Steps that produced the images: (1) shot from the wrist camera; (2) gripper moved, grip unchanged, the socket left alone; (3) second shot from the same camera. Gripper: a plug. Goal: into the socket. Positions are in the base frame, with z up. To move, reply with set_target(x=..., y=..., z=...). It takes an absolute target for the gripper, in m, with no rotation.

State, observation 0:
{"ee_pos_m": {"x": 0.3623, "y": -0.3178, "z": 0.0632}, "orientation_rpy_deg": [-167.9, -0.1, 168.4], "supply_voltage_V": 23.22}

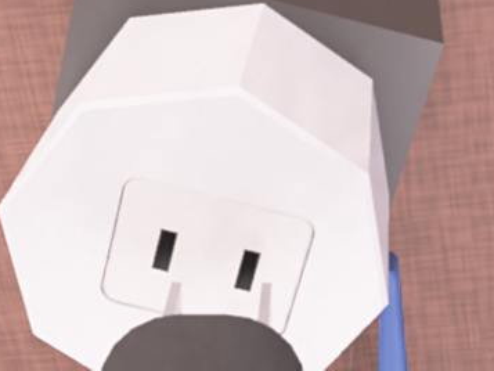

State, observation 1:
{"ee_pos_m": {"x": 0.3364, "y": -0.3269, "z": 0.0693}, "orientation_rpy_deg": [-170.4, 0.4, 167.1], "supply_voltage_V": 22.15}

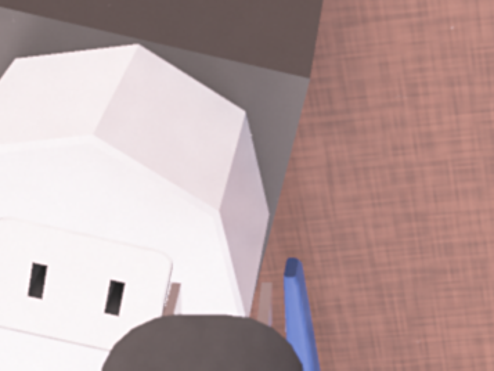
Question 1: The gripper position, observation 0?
{"x": 0.3623, "y": -0.3178, "z": 0.0632}

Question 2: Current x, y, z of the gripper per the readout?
{"x": 0.3364, "y": -0.3269, "z": 0.0693}
